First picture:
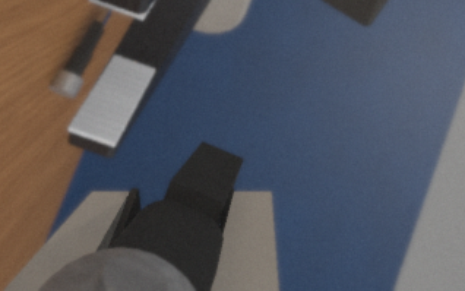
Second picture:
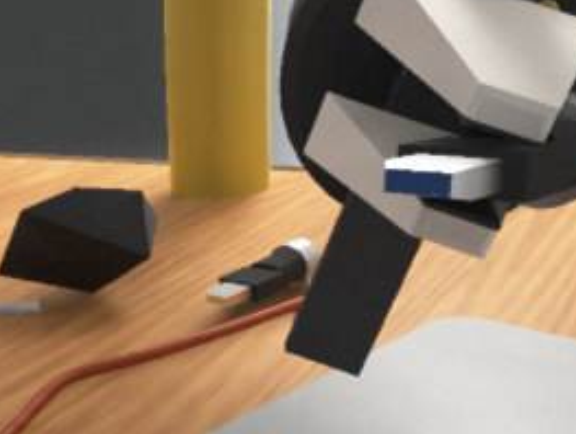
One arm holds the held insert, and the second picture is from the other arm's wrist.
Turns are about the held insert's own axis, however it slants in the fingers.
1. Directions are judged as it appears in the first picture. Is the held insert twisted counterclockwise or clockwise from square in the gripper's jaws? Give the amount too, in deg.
Clockwise, 21 deg
